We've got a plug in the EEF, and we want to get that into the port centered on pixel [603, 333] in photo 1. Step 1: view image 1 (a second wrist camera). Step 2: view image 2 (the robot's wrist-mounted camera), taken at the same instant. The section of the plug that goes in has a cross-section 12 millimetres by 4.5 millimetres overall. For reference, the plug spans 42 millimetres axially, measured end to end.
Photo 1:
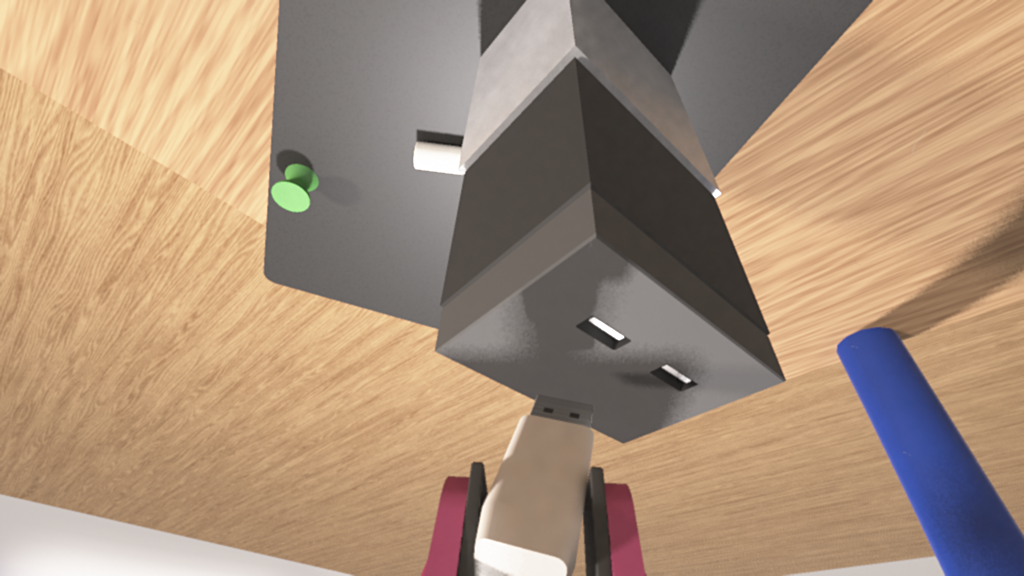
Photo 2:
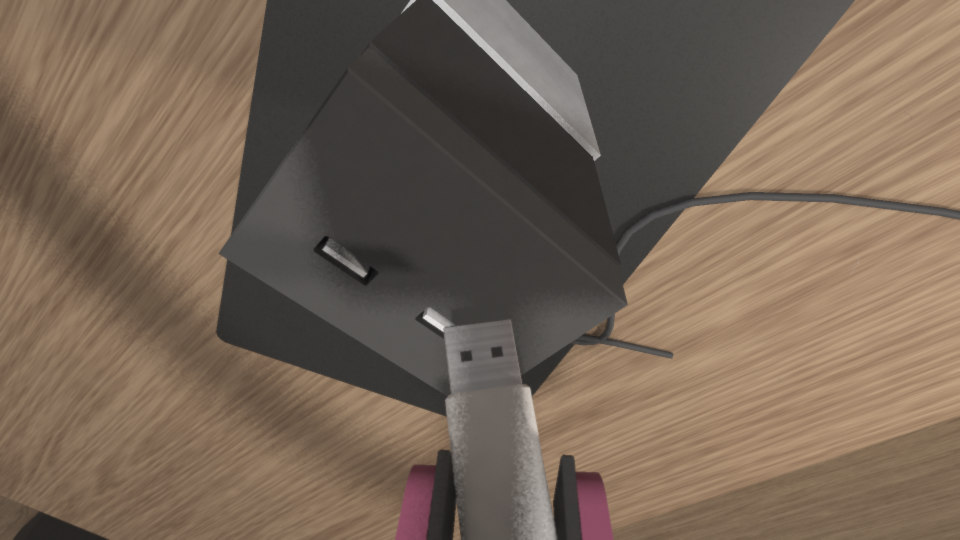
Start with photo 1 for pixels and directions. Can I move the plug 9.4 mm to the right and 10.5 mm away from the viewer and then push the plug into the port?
No. That move goes the wrong way. Swing the plug's back end 8° to the right and 32° away from the viewer, pivoting on its leading end. Roll it 41° clockwise, as seen from its back end. Shift the plug 9.4 mm to the right and 10.5 mm toward the viewer. Then guide it straight in.

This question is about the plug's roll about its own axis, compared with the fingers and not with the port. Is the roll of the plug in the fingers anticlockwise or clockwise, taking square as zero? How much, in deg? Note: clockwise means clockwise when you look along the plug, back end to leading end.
4° clockwise
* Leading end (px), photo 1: [564, 408]
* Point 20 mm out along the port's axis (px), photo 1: [613, 422]
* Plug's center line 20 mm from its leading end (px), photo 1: [547, 467]
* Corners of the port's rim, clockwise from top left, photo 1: [574, 326], [592, 315], [632, 341], [614, 350]
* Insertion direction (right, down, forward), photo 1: [0.04, -0.74, 0.68]
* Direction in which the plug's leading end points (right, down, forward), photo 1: [0.24, -0.28, 0.93]
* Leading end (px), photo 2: [476, 326]
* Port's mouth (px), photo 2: [444, 328]
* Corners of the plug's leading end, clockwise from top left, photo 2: [442, 326], [510, 317], [508, 325], [444, 333]
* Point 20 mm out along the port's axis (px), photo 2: [429, 405]
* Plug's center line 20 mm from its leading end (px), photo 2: [493, 442]
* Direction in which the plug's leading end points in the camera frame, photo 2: [-0.14, -0.91, 0.39]
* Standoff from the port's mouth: 11.2 mm
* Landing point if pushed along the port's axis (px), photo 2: [481, 287]
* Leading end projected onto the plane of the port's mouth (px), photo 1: [562, 364]
